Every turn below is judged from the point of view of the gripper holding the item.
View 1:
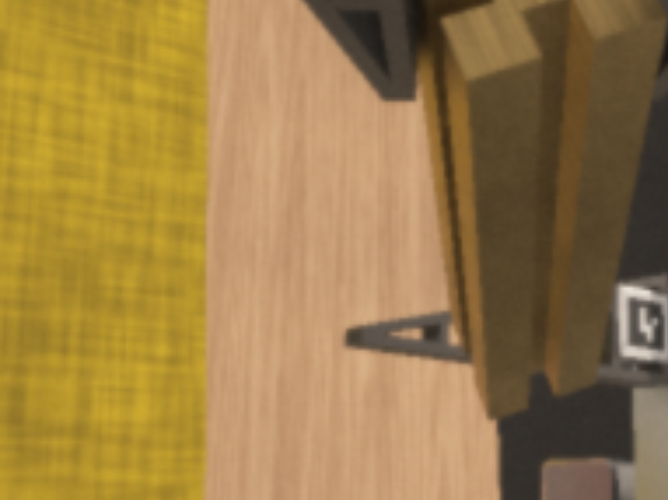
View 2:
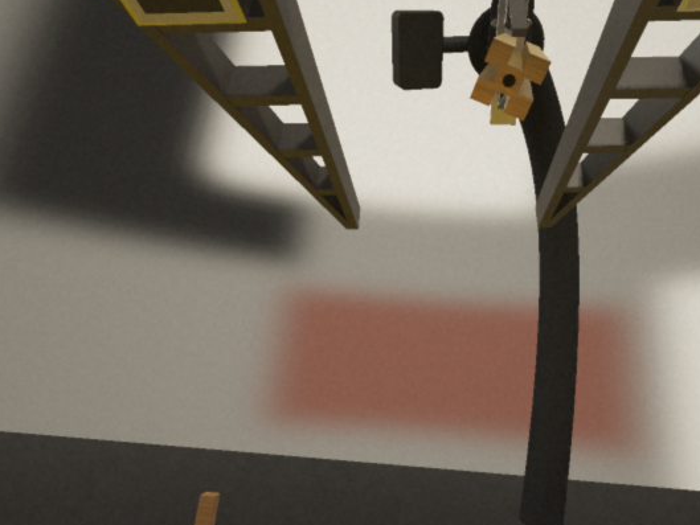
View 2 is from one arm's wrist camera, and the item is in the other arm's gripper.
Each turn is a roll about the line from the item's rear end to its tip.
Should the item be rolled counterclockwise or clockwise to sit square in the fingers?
clockwise
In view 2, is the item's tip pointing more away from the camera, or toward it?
toward
